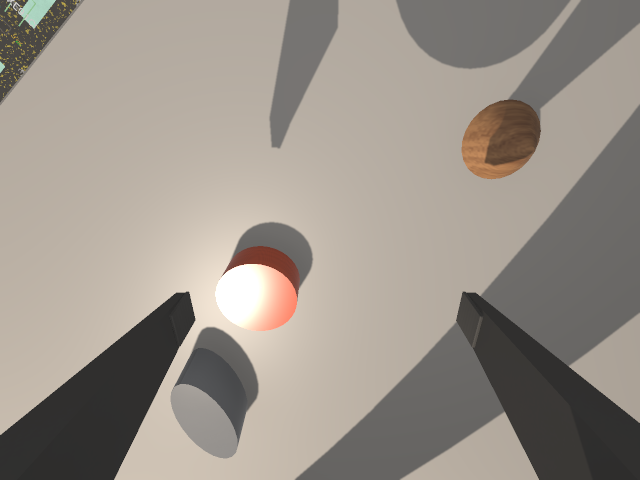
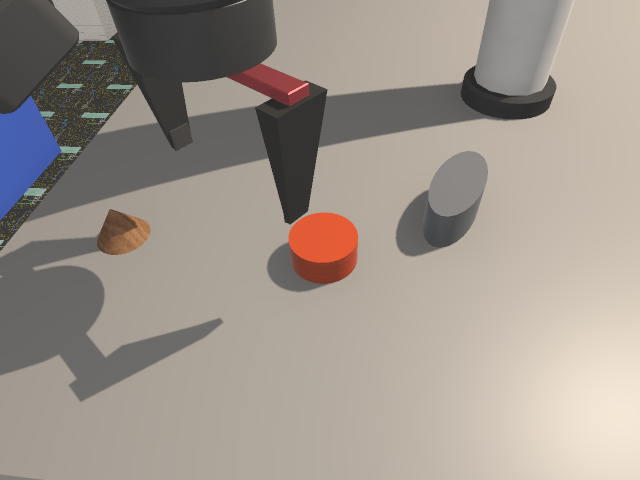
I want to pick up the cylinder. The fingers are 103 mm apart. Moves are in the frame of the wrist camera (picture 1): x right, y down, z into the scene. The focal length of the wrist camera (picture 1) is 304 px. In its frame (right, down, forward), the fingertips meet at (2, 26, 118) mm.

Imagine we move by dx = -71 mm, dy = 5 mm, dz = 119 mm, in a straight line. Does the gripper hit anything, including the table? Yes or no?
Yes

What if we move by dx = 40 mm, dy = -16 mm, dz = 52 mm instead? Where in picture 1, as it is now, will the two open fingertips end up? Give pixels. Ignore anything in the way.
(303, 257) and (488, 257)

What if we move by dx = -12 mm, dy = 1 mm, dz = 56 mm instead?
(213, 286) and (393, 286)

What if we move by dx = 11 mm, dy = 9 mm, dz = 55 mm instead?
(251, 301) and (433, 301)

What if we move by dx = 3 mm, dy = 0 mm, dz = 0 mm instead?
(199, 305) and (466, 306)

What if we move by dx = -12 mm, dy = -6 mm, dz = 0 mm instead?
(161, 290) and (427, 290)

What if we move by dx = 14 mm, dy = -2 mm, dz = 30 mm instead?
(246, 288) and (458, 288)

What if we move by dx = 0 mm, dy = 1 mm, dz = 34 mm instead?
(221, 293) and (427, 293)

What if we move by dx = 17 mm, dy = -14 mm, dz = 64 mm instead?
(265, 259) and (438, 259)
